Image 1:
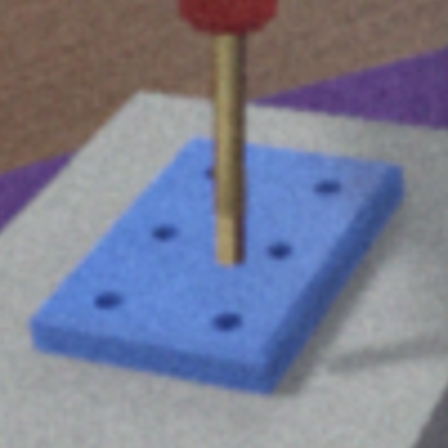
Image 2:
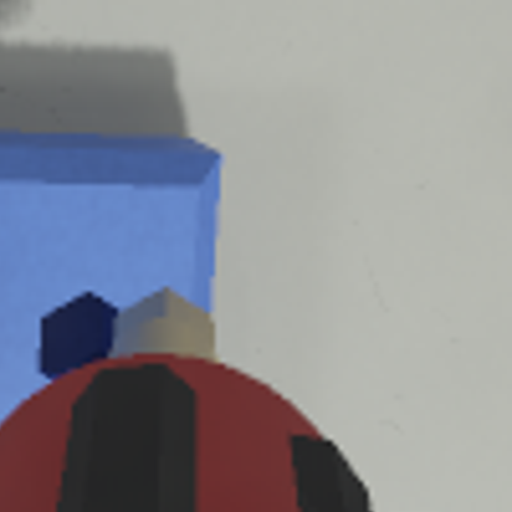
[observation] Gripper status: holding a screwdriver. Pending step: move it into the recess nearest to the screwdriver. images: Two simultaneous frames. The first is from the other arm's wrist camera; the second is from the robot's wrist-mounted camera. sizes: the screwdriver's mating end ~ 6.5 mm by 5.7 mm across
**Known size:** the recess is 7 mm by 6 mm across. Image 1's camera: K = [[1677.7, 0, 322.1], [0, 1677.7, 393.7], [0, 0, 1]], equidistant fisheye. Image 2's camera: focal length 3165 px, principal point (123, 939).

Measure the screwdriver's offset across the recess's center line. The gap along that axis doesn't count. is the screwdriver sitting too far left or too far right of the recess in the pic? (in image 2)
too far right
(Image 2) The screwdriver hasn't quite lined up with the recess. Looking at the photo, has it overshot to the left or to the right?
It has overshot to the right.
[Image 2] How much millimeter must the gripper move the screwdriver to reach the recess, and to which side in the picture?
1.1 mm to the left
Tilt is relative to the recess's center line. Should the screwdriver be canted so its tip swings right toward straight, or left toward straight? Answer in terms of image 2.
Left
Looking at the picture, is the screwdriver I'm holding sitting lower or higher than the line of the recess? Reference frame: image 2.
higher
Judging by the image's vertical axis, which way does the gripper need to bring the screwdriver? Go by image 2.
Down
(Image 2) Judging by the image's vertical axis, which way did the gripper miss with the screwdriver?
Up
